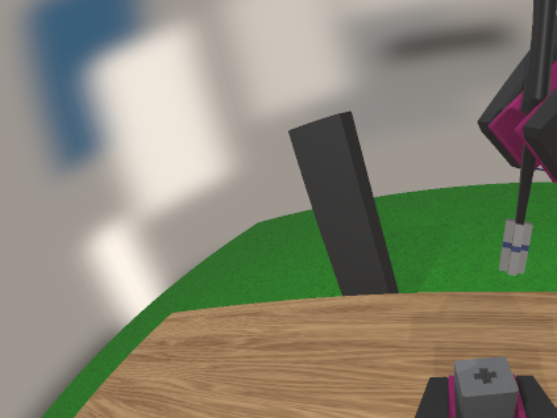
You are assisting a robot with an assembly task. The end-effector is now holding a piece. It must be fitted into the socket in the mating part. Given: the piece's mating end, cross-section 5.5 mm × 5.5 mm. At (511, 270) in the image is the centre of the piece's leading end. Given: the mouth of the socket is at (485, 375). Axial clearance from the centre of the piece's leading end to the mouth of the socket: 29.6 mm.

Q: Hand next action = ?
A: Tilt the piece's back end 4.8° left, pivoting on its tip. Twist it 14.4° counterclockwise, as seen from its back end. Move the piece 4.1 mm left and 0.9 mm towards the camera. Then slide it straight in.
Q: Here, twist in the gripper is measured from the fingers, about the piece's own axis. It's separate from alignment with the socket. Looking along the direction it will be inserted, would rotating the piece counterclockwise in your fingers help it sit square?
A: Yes
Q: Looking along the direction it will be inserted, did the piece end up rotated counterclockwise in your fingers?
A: No
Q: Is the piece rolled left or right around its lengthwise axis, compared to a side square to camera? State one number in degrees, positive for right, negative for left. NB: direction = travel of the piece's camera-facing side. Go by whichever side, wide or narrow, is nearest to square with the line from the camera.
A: 5.8
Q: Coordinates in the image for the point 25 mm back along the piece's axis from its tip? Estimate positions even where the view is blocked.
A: (528, 157)
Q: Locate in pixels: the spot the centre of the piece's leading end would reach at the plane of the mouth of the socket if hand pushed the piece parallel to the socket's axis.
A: (501, 374)
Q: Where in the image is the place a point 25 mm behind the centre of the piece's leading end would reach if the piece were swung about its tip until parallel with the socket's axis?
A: (518, 156)
